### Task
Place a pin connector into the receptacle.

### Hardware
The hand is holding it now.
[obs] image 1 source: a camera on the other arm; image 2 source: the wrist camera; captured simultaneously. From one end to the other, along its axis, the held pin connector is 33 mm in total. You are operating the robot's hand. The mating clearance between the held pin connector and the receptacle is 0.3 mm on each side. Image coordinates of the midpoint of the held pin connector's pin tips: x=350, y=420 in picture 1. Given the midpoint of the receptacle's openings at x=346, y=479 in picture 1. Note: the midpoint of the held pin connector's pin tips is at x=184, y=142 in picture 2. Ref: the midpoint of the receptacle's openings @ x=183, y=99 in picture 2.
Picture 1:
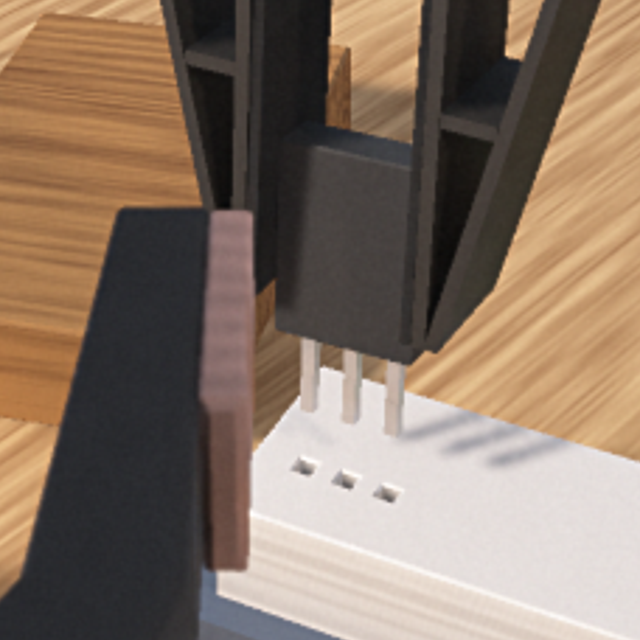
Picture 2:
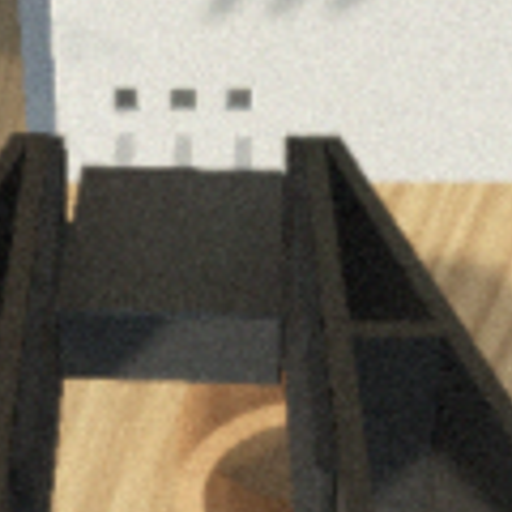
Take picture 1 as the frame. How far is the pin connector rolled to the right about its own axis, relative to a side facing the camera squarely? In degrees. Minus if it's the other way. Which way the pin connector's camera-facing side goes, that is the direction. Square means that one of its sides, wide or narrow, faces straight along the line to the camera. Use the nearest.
-25

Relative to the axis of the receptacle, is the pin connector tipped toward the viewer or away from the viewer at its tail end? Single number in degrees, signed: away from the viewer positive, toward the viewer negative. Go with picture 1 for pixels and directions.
9

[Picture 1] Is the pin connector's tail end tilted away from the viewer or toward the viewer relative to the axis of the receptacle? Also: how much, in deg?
Away, 9°

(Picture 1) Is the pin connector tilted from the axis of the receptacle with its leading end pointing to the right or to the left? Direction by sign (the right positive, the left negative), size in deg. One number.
-2

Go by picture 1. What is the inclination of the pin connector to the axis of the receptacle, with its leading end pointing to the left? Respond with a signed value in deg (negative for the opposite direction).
2

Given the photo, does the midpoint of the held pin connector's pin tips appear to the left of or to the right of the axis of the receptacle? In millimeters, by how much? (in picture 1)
Right, 0.4 mm

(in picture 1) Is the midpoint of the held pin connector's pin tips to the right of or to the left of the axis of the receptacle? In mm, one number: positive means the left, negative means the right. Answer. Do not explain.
-0.4
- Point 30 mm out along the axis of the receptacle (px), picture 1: x=347, y=257
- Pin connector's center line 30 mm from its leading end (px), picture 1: x=361, y=169
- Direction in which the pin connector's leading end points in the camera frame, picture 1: [-0.03, 0.93, 0.37]
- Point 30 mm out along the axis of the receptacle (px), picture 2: x=183, y=317
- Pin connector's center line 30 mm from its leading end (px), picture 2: x=170, y=327
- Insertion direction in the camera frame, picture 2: [0.04, -0.62, 0.79]
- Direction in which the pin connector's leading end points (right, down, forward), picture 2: [0.07, -0.49, 0.87]
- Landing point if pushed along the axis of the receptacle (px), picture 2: x=184, y=91
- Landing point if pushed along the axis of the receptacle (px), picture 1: x=350, y=475
